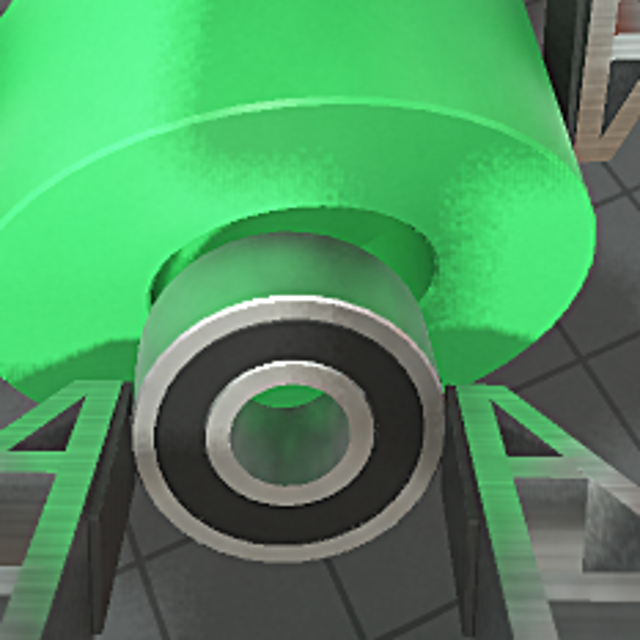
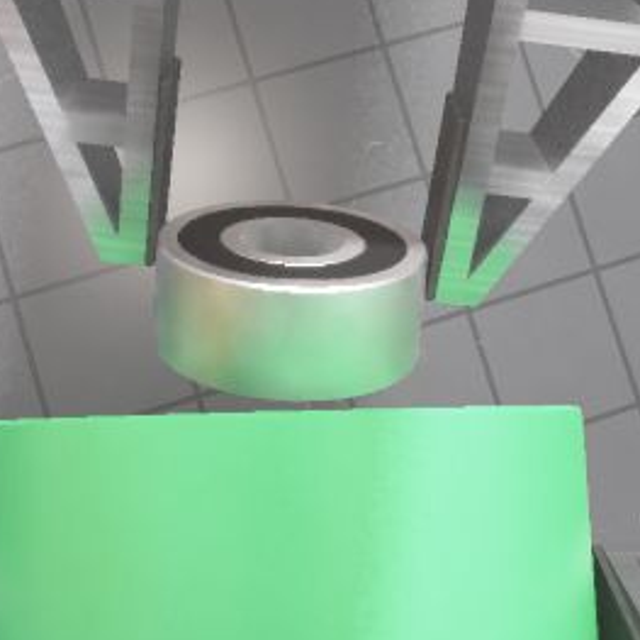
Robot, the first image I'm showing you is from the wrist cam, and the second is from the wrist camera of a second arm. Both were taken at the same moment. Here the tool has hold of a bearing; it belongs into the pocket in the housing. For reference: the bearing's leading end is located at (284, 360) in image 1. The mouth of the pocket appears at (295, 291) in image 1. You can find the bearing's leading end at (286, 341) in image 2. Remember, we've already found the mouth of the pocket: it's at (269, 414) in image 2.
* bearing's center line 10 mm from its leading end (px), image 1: (289, 425)
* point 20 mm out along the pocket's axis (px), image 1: (321, 481)
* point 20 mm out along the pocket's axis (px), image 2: (265, 229)
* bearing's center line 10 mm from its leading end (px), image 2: (291, 253)
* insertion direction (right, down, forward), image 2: [0.03, 0.98, -0.19]
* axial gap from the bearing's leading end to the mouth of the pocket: 8 mm
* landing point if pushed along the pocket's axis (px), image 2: (288, 414)
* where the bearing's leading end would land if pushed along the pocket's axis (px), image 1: (275, 291)

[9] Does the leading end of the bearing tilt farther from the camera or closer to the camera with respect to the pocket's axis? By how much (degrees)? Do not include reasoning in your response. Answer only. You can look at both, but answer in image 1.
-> farther, 28°

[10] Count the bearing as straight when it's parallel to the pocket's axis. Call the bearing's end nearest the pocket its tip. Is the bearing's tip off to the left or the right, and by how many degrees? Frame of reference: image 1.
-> The right, 2°

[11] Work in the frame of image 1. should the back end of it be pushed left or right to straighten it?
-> right

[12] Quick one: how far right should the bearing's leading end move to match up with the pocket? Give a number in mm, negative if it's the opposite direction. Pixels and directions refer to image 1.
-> 2

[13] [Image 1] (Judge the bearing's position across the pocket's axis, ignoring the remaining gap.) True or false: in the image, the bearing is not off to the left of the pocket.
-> False

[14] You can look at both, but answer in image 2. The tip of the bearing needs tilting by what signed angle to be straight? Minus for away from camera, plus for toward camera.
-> +28°

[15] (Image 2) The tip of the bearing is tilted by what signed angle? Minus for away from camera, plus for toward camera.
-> -28°
